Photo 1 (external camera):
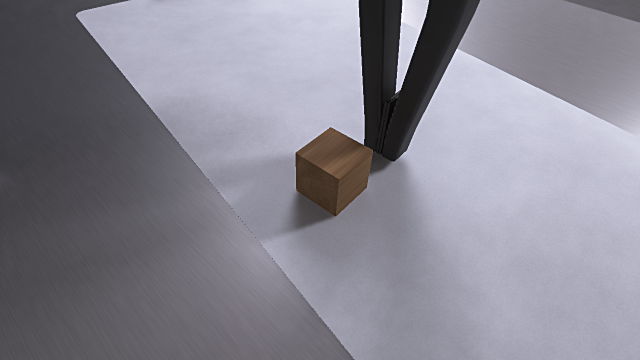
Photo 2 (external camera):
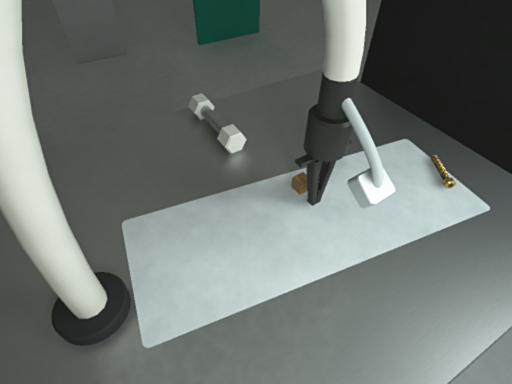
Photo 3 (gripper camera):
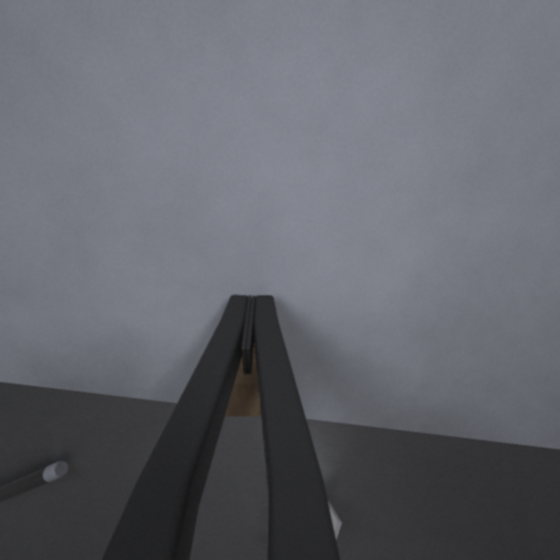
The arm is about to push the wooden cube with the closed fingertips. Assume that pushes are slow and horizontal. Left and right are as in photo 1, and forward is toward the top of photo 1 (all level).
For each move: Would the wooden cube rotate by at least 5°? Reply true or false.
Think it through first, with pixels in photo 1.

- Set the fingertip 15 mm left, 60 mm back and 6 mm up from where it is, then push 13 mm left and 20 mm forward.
Center of mass: [333, 171]
Path: [367, 232] to [335, 194]
Looking along the push, its line passes 6 mm left of the center of mass.
Pushing on the left turns it clockwise.
Answer: true
